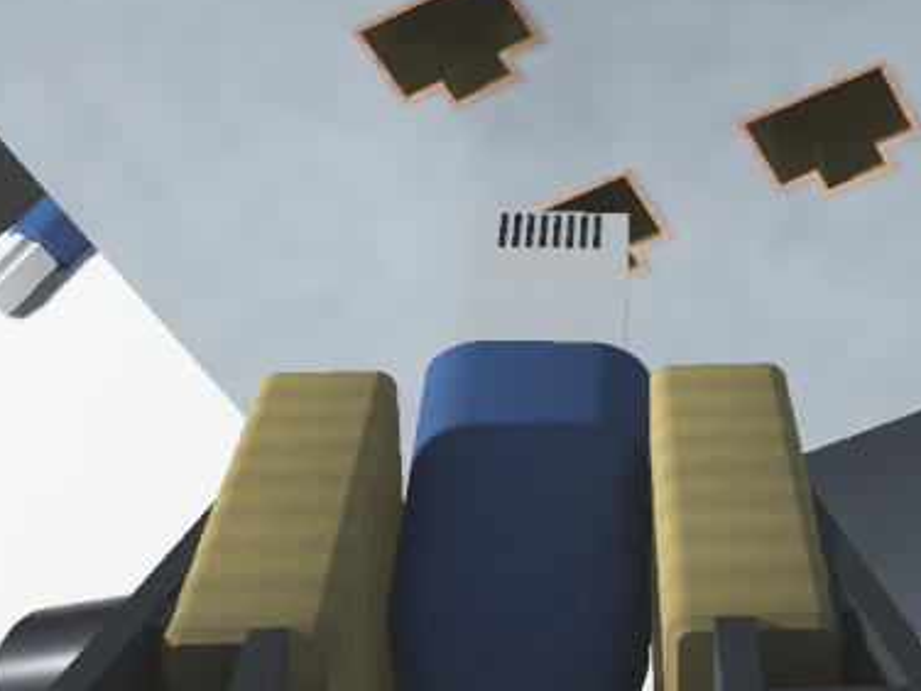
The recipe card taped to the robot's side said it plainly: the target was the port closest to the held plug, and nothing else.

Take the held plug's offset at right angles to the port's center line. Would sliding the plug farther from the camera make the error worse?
No
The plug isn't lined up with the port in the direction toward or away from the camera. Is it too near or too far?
Too near
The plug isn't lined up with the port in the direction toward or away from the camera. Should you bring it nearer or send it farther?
Farther
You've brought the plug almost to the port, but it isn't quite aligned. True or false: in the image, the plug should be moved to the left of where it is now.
False
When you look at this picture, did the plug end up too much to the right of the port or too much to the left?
left
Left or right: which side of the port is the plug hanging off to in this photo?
left
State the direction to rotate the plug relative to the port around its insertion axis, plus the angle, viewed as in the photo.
counterclockwise, 28°
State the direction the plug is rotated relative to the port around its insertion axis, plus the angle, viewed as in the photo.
clockwise, 28°
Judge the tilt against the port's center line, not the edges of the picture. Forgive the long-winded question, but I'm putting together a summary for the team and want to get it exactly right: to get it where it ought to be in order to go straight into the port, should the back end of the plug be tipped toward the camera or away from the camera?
Toward
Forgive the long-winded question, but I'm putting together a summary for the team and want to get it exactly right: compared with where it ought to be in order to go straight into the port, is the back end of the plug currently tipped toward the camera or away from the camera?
Away
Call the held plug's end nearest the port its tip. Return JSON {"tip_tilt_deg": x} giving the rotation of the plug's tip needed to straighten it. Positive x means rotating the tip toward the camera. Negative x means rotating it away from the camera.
{"tip_tilt_deg": -6}
